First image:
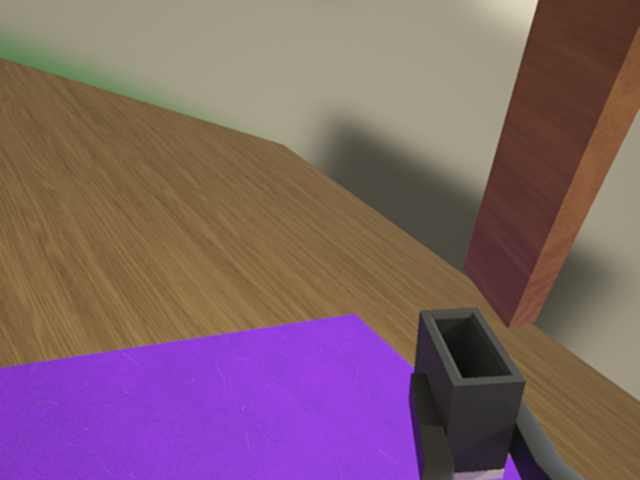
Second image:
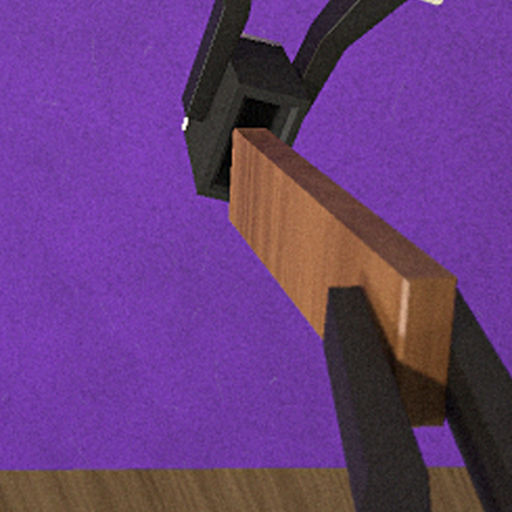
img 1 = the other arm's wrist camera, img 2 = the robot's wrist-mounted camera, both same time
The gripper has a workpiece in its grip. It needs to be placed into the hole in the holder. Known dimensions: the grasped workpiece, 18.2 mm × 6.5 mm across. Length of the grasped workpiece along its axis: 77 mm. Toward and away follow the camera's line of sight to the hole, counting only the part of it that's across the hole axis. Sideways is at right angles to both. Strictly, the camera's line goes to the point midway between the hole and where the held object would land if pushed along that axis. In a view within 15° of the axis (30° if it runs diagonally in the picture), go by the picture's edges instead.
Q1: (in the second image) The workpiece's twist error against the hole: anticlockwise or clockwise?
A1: The twist error is anticlockwise.
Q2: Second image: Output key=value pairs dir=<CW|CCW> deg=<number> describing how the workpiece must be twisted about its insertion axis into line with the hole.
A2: dir=CW deg=13
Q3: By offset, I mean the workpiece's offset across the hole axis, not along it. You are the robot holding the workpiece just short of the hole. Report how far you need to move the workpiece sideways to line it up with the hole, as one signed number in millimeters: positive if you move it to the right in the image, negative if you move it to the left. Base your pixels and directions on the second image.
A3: +2.7 mm
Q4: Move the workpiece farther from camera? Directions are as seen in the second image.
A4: Yes
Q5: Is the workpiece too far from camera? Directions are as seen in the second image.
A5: No
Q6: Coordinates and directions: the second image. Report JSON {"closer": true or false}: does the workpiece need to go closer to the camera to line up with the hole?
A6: {"closer": false}
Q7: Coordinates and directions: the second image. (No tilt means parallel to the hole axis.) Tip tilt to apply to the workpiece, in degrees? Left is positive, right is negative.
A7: -10°
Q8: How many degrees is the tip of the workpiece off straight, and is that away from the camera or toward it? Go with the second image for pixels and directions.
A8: 12°, away from the camera
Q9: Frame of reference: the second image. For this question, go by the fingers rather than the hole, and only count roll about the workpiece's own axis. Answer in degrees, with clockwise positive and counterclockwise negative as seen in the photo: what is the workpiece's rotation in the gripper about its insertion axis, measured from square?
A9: +4°
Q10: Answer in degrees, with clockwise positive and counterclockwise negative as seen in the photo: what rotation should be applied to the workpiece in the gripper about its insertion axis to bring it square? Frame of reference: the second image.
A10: -4°
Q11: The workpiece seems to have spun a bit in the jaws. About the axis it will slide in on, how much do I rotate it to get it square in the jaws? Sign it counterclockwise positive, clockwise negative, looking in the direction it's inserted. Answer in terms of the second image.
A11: 4°
